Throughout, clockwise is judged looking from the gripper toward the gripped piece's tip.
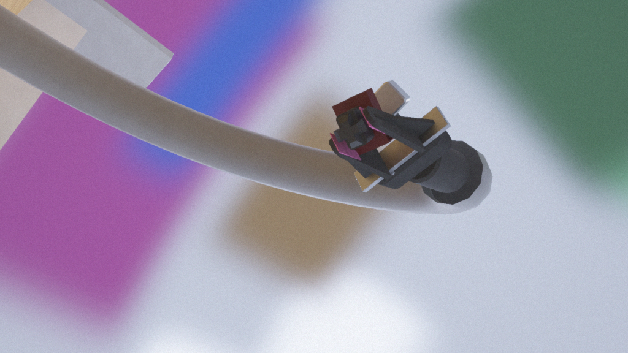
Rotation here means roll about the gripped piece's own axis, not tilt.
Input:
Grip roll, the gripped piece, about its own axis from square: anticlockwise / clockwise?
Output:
Anticlockwise
